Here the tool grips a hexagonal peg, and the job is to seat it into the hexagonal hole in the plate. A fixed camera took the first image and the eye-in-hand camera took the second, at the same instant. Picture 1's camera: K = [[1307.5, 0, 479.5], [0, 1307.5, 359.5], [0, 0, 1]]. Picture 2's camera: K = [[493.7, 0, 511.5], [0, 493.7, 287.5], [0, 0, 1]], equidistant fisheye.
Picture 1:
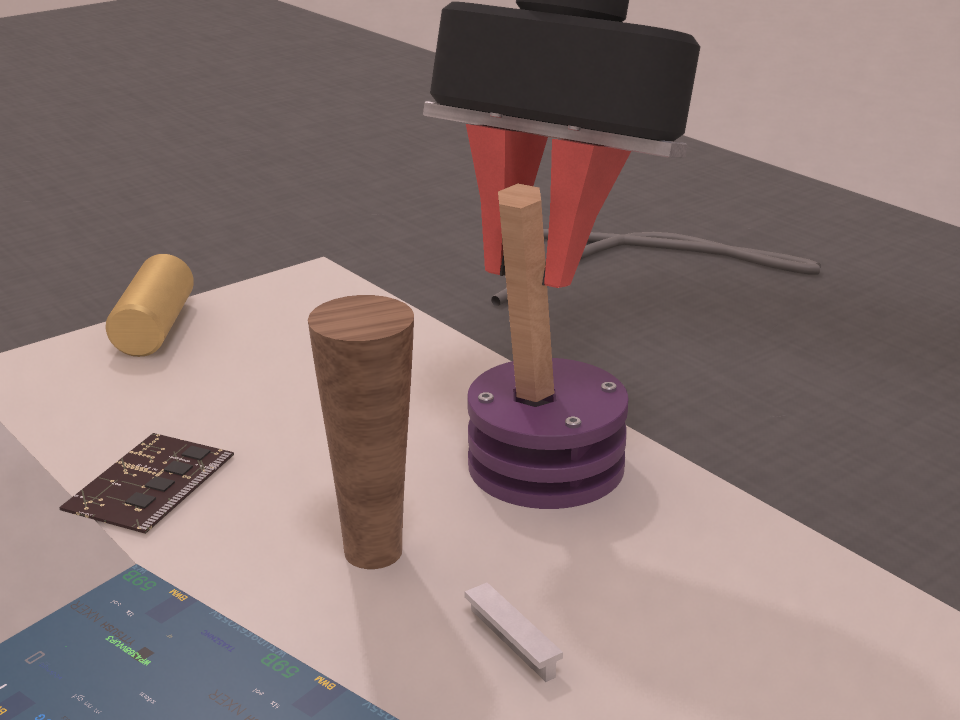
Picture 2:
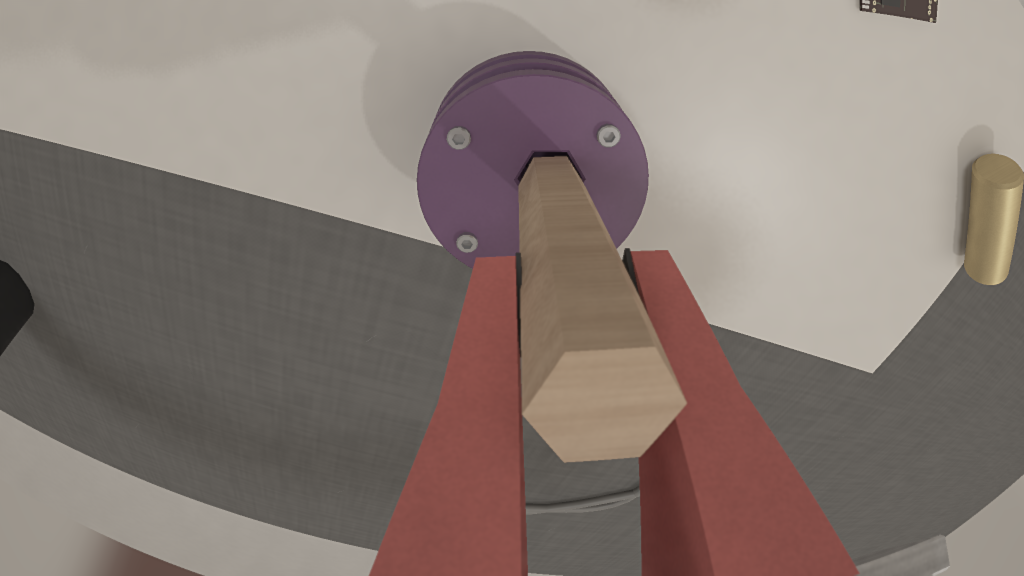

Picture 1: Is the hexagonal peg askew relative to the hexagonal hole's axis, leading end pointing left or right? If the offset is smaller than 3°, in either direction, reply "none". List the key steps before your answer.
Leading end at [534, 388]
50 mm back along its center line: [527, 295]
If it were straight, that would be at [536, 284]
The difference has a component of 8.9 px left
At about 2.39 px/mm, that's 8.9 / 2.39 = 3.7 mm
Its tail end leans asin(3.7 / 50) = 4° that way, so its leading end points right
So: Right
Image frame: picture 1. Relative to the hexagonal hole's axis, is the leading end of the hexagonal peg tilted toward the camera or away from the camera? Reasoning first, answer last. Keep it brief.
Leading end at [534, 388]
50 mm back along its center line: [527, 295]
If it were straight, that would be at [536, 284]
The difference has a component of 9.0 px toward the camera
At about 1.0 px/mm, that's 9.0 / 1.0 = 9.0 mm
Its tail end leans asin(9.0 / 50) = 10° that way, so its leading end points away from the camera
So: Away
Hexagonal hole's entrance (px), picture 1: [534, 395]
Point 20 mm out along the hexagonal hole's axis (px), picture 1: [535, 354]
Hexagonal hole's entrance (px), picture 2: [550, 179]
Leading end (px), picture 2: [551, 184]
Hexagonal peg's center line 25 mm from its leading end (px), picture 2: [557, 210]
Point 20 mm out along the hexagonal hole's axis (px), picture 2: [556, 211]
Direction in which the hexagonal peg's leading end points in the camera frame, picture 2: [0.01, -0.45, 0.89]
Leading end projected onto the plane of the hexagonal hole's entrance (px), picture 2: [550, 179]
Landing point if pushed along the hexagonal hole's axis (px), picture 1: [534, 394]
